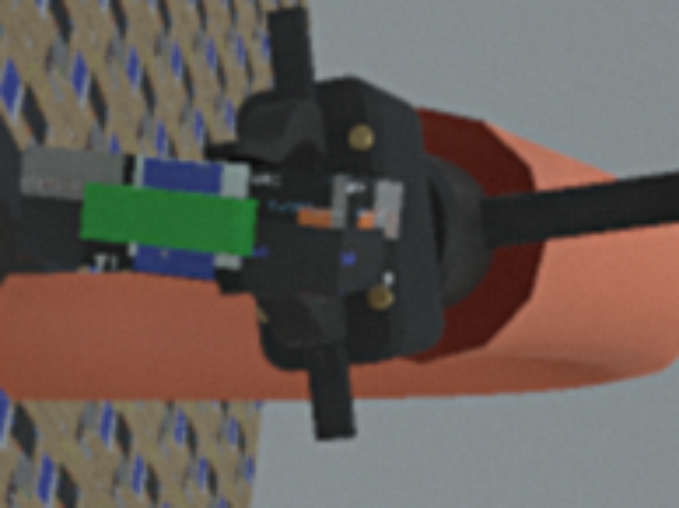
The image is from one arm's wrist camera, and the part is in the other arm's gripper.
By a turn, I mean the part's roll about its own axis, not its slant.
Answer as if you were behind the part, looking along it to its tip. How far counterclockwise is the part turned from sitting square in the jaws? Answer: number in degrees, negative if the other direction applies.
13

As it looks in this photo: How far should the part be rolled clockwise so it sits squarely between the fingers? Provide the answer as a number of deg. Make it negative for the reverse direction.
-13

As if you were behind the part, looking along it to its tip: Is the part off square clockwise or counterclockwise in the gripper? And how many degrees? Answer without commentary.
Counterclockwise, 13 degrees

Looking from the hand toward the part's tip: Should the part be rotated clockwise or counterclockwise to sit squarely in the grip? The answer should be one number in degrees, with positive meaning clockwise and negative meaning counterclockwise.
13
